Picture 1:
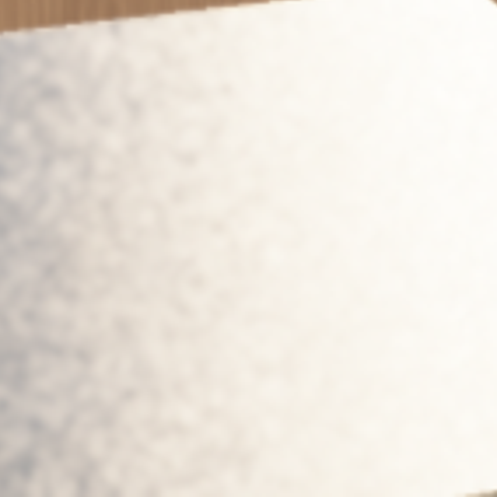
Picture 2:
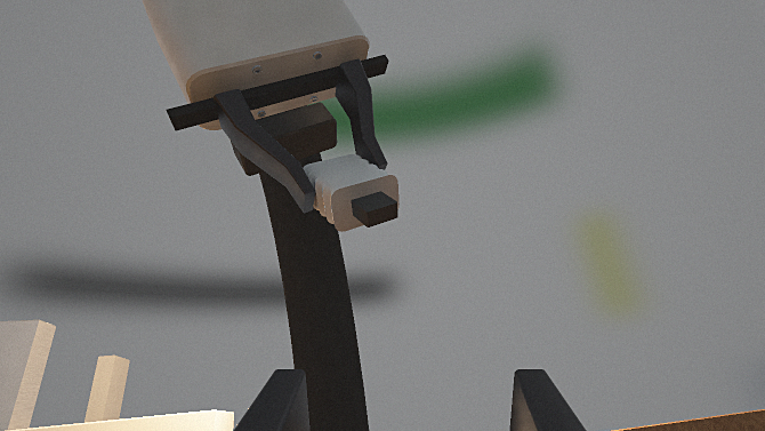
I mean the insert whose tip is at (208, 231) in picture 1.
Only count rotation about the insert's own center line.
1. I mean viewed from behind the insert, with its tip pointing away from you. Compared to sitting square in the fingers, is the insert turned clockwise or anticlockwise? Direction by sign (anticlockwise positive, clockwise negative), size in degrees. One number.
6.2
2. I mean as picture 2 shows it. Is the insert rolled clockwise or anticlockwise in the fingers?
clockwise
